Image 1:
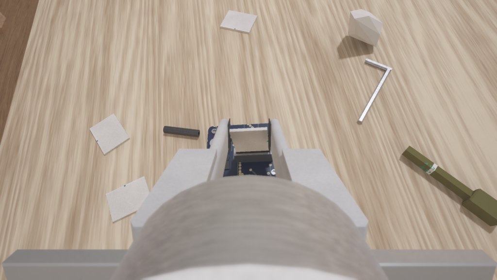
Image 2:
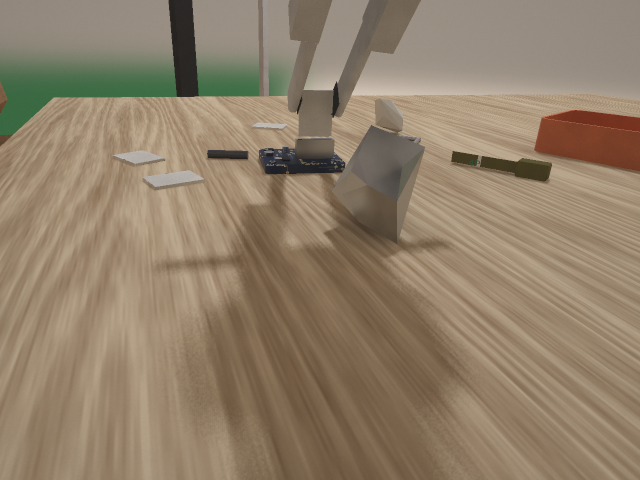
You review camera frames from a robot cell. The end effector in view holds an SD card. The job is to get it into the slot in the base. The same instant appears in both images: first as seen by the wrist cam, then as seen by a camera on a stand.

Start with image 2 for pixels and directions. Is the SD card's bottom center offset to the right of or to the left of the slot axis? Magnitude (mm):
0.0 mm
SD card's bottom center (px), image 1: x=252, y=149
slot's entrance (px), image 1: x=252, y=151
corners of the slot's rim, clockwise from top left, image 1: x=236, y=149, x=269, y=148, x=270, y=152, x=235, y=153
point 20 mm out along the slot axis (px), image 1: x=250, y=139
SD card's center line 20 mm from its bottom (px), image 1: x=250, y=137
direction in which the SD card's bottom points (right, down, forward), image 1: [0.10, 0.44, 0.89]
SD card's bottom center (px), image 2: x=314, y=136
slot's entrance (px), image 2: x=314, y=139
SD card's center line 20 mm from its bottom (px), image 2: x=315, y=107
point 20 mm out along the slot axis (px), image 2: x=315, y=110
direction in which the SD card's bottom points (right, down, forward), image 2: [-0.04, 0.91, 0.41]
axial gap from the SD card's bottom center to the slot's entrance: 2.2 mm
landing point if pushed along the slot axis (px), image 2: x=314, y=139
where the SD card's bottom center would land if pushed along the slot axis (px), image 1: x=252, y=151
